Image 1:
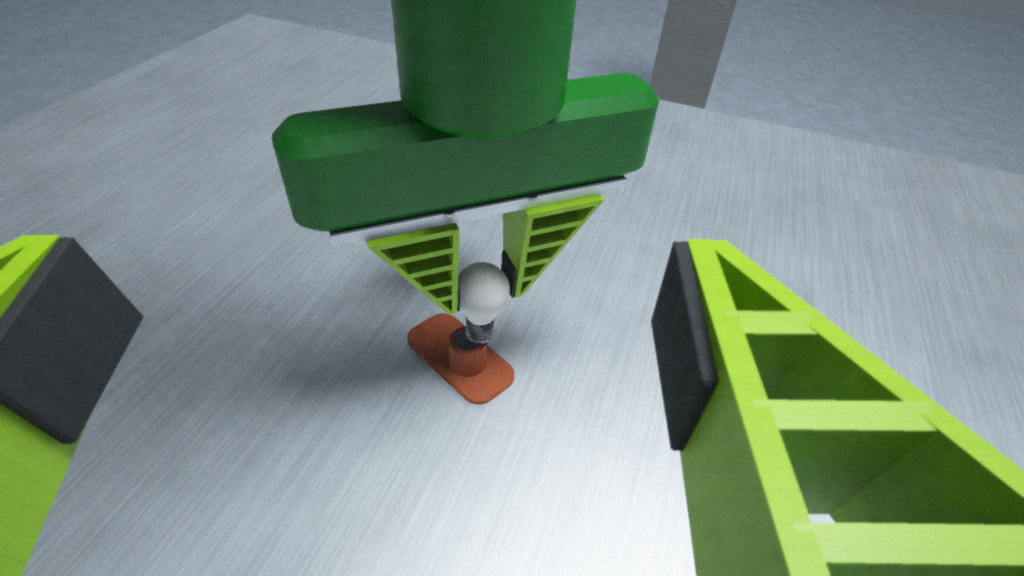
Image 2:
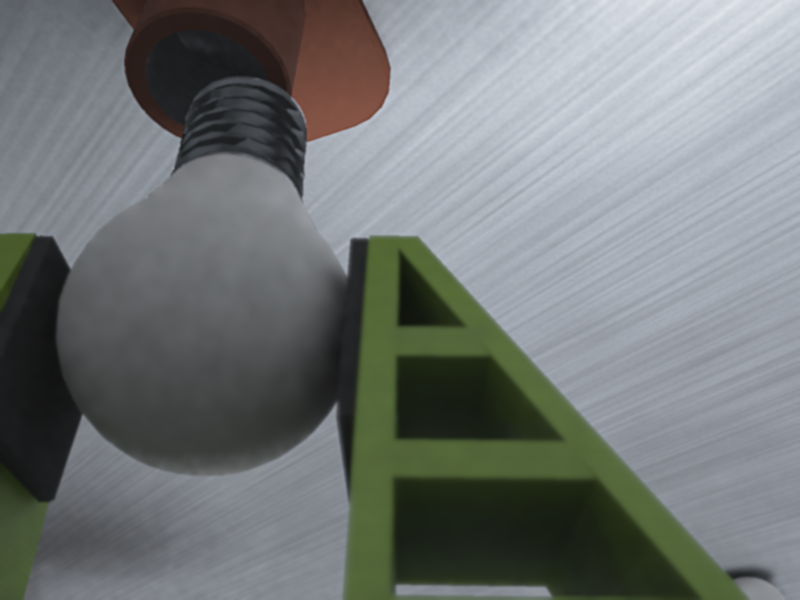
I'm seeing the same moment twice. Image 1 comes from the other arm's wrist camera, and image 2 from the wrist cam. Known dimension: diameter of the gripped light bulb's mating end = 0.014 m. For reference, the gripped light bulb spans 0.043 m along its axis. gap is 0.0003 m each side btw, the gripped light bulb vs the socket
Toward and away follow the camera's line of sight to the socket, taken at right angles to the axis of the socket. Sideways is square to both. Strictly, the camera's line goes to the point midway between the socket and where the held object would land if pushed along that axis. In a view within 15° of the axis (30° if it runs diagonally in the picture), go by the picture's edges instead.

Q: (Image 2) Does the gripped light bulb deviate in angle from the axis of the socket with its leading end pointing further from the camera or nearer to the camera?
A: Further
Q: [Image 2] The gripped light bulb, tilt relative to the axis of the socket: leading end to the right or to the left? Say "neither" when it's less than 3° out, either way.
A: neither
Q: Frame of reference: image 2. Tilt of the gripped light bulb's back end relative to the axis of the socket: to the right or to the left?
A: Right
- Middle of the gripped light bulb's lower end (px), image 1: (479, 333)
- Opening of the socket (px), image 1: (468, 339)
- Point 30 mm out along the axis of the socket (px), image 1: (467, 297)
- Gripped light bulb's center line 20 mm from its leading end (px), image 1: (480, 304)
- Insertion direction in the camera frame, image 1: [-0.06, 0.72, 0.69]
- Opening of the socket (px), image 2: (208, 86)
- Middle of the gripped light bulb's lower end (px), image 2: (248, 124)
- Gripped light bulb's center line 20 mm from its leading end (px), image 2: (227, 249)
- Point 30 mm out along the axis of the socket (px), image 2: (149, 278)
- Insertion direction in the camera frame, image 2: [0.01, -0.78, 0.63]
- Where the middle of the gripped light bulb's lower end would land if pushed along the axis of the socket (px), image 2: (254, 100)
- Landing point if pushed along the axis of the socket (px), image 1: (479, 339)
